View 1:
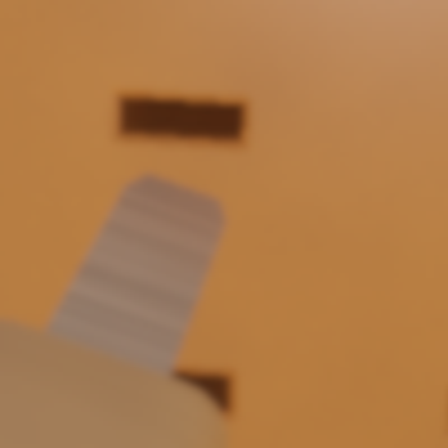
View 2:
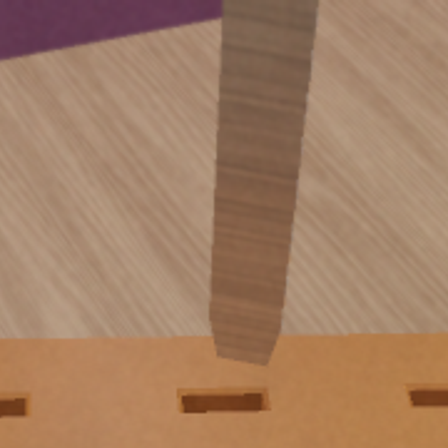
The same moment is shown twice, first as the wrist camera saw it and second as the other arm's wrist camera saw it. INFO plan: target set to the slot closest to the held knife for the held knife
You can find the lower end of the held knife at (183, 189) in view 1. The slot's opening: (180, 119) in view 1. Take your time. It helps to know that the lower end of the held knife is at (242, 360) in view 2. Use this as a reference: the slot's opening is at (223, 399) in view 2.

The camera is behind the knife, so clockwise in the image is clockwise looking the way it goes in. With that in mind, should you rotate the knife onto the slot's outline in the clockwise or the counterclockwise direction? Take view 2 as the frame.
Rotate it in the counterclockwise direction.

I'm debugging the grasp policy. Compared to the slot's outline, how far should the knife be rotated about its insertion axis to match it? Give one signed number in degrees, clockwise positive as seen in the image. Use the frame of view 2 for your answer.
-17°

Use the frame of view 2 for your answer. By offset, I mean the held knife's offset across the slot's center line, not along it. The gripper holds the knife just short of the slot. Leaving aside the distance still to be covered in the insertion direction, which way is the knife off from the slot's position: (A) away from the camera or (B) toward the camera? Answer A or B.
B

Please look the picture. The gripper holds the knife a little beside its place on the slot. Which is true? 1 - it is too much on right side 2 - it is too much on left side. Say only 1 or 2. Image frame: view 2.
1

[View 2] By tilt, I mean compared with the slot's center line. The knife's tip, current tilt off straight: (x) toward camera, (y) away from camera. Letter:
y

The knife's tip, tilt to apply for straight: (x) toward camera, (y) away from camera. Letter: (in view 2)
x
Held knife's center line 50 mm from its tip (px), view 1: (116, 335)
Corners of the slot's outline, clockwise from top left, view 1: (118, 95), (243, 104), (241, 143), (117, 134)
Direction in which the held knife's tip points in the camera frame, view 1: [-0.01, -0.34, 0.94]
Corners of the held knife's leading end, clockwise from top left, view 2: (217, 353), (267, 363), (267, 366), (217, 356)
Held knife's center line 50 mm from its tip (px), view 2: (267, 49)
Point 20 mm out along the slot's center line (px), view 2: (229, 298)
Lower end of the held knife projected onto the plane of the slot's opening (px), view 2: (237, 423)
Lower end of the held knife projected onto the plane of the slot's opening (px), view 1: (194, 171)

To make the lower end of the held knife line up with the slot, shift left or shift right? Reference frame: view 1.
Left

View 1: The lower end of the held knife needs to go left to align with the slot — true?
Yes
